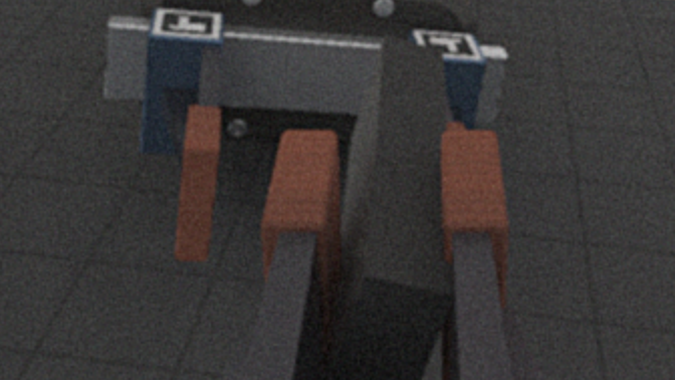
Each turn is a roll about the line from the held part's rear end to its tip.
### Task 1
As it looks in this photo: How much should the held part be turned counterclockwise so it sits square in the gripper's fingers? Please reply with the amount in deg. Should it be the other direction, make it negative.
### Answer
16
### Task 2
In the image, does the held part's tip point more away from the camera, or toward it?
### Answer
away
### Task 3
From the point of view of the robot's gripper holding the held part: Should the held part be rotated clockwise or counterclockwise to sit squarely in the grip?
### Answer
counterclockwise
